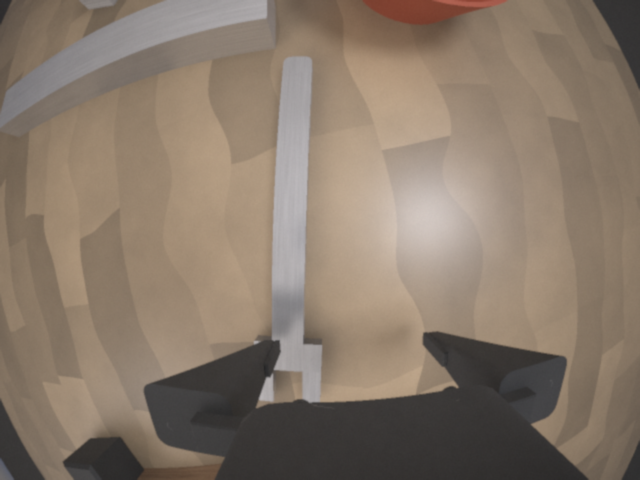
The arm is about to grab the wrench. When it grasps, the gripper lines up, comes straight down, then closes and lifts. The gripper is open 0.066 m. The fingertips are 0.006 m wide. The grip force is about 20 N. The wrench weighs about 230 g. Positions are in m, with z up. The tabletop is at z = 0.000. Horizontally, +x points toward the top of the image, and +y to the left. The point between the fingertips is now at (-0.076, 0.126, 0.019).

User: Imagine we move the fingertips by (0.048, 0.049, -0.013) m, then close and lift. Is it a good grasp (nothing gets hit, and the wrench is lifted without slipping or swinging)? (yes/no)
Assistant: yes

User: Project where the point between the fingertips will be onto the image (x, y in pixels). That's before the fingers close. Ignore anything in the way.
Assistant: (250, 239)

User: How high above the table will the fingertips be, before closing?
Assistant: 0.006 m
